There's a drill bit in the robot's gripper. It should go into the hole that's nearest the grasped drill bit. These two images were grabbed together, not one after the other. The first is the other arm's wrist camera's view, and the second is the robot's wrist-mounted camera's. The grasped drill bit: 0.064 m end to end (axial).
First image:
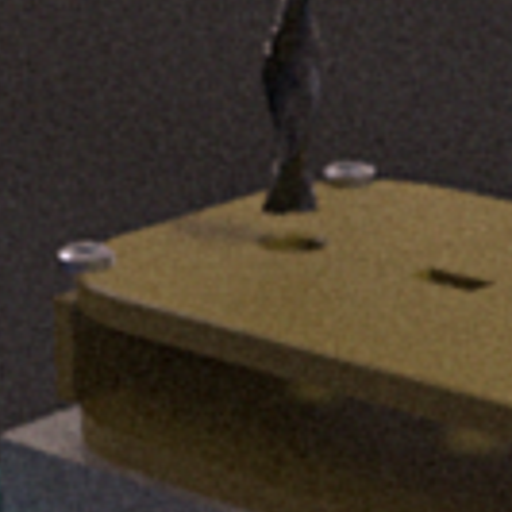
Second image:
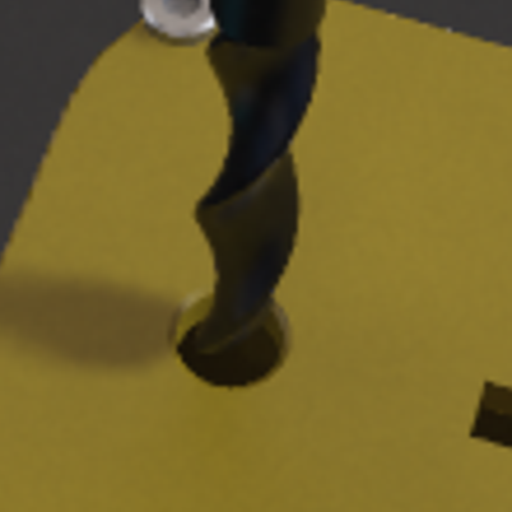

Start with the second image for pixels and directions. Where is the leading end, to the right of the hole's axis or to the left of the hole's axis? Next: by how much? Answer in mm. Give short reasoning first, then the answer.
Leading end at [234, 320], hole at [230, 335]
Gap along the axis ≈ 4.0 mm
Pushed straight in, it lands at [231, 348]
Its miss has a component of 2.9 px right
Scale that way ≈ 14.37 px/mm
Offset = 2.9 / 14.37 = 0.2 mm
Final answer: right, 0.2 mm
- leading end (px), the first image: [289, 211]
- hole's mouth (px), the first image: [292, 242]
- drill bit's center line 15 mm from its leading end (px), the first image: [293, 80]
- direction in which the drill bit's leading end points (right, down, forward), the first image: [-0.01, 0.96, 0.27]
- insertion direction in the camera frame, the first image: [0.03, 0.95, 0.31]
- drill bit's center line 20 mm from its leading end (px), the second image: [251, 155]
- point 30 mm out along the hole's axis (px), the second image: [252, 104]
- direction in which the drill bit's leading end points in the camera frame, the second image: [-0.12, 0.64, 0.76]
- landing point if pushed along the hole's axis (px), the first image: [289, 244]
